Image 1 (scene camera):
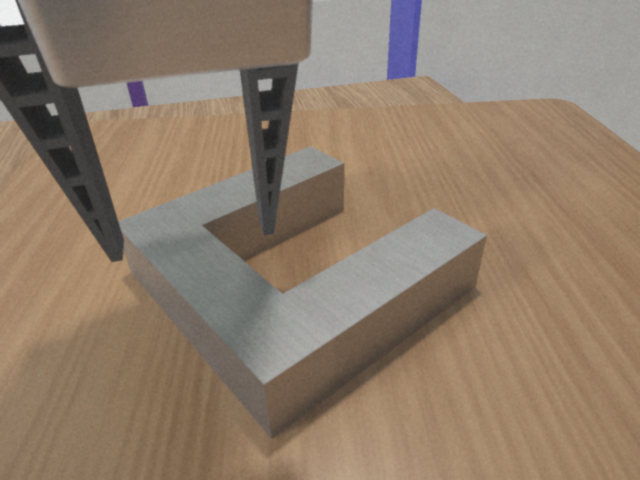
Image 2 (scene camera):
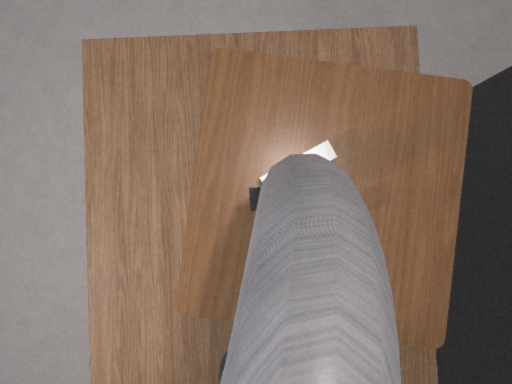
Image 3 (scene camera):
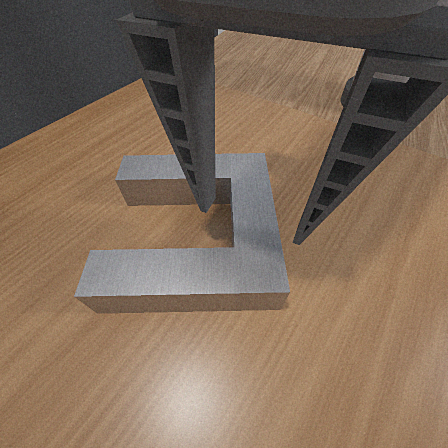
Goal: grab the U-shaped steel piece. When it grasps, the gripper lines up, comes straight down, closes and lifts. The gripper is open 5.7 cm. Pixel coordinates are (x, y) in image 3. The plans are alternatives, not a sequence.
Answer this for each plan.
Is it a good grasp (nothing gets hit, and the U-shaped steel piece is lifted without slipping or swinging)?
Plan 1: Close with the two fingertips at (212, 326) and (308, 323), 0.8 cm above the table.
No.
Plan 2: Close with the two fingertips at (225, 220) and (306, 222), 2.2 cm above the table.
No.
